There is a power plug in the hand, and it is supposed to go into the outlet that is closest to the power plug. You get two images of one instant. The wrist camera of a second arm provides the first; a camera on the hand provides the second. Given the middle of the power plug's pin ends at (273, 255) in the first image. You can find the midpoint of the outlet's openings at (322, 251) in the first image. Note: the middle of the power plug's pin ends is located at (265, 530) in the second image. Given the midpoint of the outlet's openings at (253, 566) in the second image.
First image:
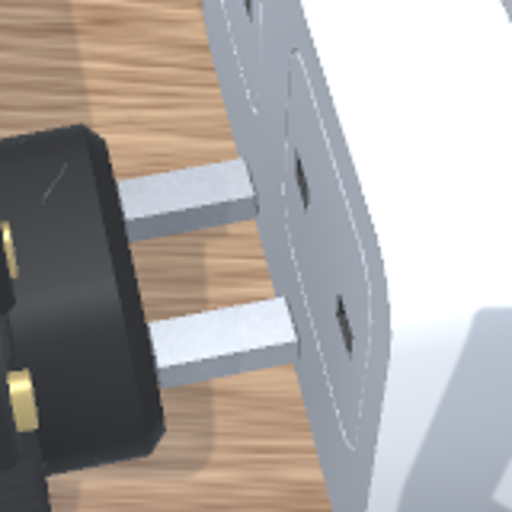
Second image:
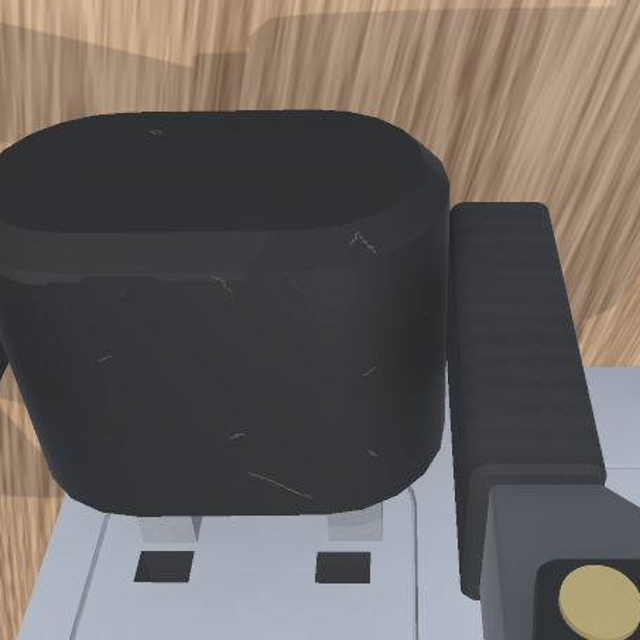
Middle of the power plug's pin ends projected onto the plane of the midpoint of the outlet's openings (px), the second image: (269, 555)
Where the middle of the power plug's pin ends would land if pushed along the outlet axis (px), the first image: (318, 249)
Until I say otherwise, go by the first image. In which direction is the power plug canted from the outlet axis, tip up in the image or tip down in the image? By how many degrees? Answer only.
2.7° up
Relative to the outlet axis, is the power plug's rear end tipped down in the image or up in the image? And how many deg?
2.7° down
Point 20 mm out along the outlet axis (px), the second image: (234, 463)
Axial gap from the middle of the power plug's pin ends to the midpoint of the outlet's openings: 5.3 mm
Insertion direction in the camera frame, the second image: [0.00, 0.75, 0.66]
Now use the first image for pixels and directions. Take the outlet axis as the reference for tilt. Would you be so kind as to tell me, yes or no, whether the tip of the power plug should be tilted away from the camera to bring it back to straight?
Yes
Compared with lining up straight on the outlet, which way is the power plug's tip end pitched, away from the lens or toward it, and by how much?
Toward the lens, 1.6°
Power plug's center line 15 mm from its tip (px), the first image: (146, 280)
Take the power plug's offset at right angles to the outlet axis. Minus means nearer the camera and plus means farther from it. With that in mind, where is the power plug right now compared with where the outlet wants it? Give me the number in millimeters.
+2.4 mm
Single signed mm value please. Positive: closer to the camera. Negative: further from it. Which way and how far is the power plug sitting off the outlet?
-2.4
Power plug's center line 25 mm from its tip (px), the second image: (240, 379)
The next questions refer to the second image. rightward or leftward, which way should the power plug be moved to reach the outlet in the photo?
leftward
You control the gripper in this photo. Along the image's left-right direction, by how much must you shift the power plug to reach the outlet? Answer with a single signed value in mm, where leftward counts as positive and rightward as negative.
+2.1 mm
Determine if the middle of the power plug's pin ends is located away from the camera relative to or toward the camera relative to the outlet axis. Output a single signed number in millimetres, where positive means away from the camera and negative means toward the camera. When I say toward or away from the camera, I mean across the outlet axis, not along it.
1.1
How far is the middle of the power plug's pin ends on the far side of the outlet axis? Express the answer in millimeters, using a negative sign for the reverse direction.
1.1
